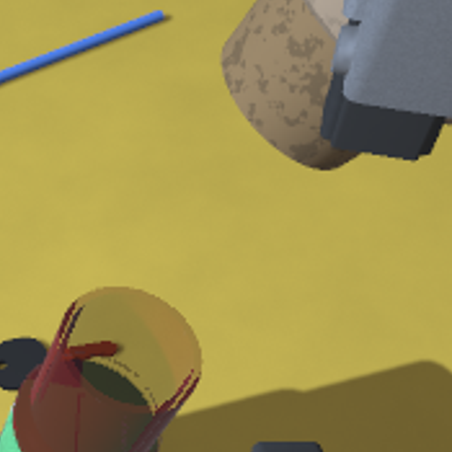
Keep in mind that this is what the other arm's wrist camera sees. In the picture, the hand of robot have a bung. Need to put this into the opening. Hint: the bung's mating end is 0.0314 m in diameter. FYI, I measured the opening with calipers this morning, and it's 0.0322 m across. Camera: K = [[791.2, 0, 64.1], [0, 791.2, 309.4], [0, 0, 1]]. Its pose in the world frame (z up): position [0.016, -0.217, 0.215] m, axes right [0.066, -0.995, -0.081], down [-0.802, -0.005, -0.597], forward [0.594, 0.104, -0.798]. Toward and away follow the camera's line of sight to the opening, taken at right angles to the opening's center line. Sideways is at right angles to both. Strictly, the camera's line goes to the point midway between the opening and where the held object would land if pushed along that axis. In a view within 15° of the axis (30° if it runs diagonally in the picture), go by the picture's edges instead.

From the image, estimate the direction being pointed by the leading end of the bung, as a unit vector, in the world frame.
[0.05, 0.57, -0.82]
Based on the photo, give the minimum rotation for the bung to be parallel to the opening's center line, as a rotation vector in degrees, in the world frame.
[-16, 3, 1]
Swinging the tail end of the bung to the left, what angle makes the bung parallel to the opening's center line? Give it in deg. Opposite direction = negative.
16
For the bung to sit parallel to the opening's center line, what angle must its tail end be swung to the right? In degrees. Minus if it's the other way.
-16
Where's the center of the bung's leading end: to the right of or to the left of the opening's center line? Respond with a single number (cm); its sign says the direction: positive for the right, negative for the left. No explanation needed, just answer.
0.16
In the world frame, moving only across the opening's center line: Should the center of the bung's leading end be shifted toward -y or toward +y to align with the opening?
+y
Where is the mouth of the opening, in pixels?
(131, 346)
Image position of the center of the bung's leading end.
(288, 99)
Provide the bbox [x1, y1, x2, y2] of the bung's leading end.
[221, 33, 350, 169]
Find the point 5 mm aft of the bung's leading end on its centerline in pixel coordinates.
(310, 79)
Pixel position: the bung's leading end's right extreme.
(348, 156)
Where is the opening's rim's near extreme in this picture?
(103, 393)
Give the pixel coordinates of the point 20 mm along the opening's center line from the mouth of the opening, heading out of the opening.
(159, 299)
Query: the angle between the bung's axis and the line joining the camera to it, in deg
63 degrees
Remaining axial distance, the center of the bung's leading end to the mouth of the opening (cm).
7.83 cm
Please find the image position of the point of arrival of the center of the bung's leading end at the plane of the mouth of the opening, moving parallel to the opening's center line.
(138, 348)
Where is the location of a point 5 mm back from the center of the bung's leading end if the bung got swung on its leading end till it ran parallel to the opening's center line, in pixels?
(302, 75)
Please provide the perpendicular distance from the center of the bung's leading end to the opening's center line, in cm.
0.17 cm
